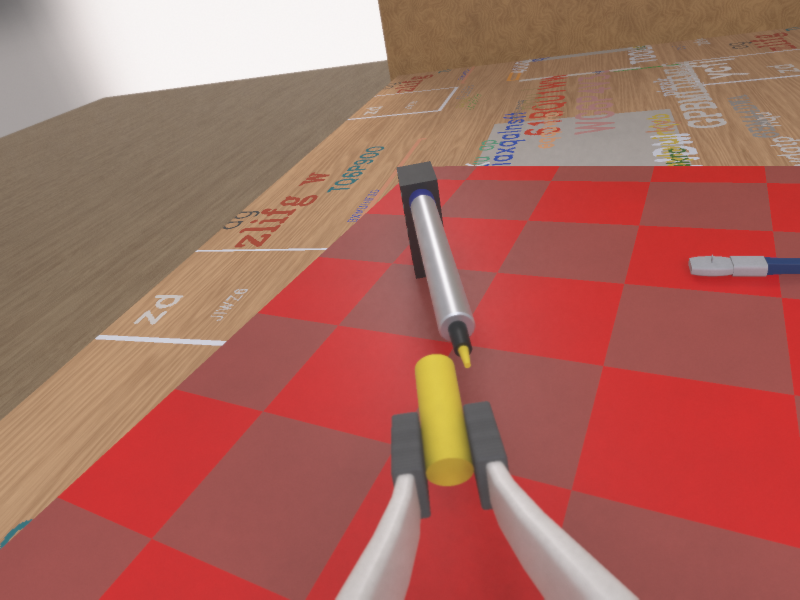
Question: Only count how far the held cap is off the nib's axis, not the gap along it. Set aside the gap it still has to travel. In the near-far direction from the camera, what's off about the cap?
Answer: It's too near the camera.

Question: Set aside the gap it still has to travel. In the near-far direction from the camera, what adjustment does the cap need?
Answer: Move it farther from the camera.

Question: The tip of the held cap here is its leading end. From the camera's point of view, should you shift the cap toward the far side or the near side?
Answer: The far side

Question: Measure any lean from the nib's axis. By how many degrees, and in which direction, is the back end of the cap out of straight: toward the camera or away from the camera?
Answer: 6.4°, away from the camera

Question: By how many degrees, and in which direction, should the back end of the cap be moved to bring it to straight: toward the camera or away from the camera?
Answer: 6.4°, toward the camera

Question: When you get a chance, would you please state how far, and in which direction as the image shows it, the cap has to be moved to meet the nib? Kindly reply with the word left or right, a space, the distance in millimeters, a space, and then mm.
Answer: right 9.2 mm

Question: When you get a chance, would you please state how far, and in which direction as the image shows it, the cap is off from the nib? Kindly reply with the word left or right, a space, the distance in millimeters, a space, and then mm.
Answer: left 9.2 mm

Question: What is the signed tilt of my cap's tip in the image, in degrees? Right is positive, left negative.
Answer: 2.3°

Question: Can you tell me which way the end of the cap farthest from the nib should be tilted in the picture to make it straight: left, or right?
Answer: Right
